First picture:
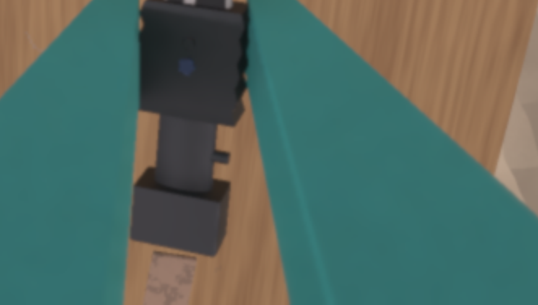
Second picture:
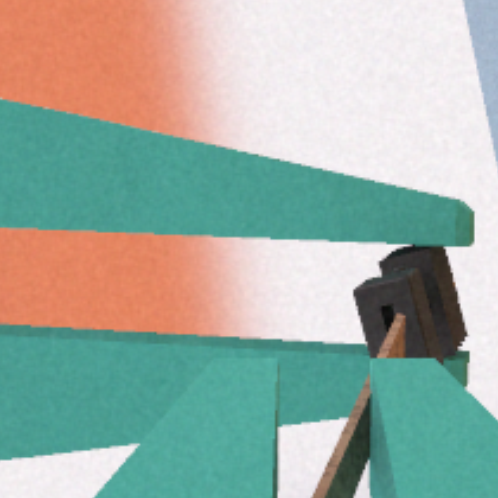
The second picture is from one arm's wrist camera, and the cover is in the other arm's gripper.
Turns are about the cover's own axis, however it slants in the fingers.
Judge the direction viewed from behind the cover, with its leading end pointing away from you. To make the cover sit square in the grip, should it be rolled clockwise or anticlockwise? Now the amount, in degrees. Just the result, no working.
16 deg anticlockwise
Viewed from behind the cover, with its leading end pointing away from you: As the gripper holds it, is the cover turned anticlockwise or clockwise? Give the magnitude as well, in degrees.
16 deg clockwise
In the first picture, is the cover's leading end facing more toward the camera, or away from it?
away
